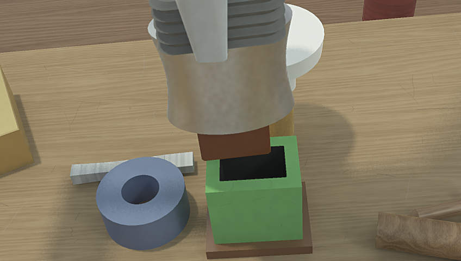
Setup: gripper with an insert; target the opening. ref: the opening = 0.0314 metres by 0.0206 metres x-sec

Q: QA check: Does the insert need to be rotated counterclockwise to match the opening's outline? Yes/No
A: No

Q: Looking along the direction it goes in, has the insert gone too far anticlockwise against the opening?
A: Yes

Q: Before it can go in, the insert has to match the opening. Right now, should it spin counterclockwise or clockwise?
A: clockwise

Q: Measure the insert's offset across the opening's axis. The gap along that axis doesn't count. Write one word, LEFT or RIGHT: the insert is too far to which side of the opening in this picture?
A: LEFT

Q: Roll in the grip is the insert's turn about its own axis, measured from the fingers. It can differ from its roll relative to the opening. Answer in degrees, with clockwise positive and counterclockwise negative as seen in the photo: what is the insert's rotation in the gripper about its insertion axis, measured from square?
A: -7°

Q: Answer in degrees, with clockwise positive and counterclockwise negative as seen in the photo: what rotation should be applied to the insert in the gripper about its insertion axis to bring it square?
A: +7°
